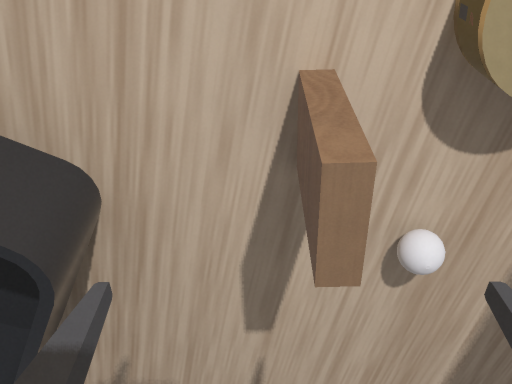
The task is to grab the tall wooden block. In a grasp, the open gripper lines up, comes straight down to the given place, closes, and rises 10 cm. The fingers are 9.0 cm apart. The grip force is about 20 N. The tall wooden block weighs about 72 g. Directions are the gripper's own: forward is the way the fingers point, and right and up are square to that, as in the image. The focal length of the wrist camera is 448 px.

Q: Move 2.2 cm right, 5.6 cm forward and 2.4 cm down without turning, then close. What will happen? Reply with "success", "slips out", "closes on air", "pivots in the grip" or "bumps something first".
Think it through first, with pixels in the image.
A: Open fingertips: (221, 224) and (462, 224)
Their height above the table: 10.7 cm
Way in: clear.
Between the pads: nothing. They close 0.4 cm short of it.
Answer: closes on air
